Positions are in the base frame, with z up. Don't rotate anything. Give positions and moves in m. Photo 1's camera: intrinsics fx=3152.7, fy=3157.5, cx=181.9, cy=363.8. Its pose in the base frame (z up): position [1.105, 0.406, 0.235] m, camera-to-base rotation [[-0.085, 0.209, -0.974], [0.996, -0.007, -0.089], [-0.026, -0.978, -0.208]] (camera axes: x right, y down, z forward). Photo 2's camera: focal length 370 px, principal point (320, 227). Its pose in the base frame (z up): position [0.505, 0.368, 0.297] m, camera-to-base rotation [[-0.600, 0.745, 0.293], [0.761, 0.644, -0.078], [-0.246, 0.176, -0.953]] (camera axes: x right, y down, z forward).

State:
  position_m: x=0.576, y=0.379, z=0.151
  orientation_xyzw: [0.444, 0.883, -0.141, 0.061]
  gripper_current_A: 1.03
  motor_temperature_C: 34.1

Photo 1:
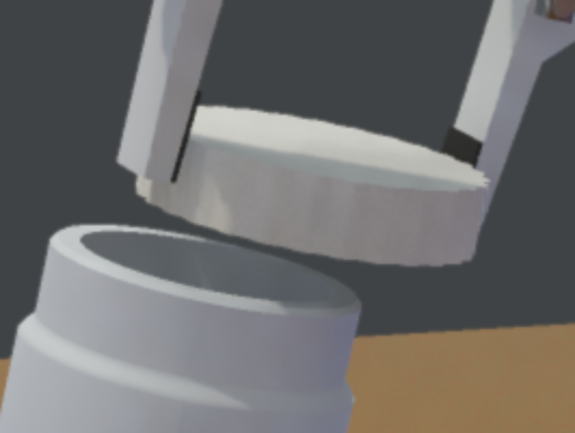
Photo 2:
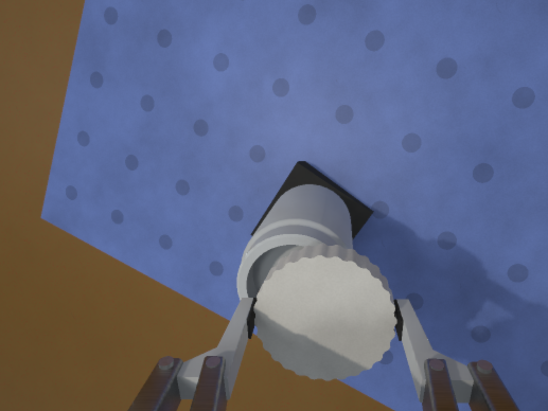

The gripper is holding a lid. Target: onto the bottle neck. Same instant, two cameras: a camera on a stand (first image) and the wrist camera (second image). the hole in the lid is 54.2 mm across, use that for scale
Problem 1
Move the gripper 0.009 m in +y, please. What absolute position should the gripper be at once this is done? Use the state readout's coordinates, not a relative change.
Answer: x=0.576, y=0.388, z=0.151
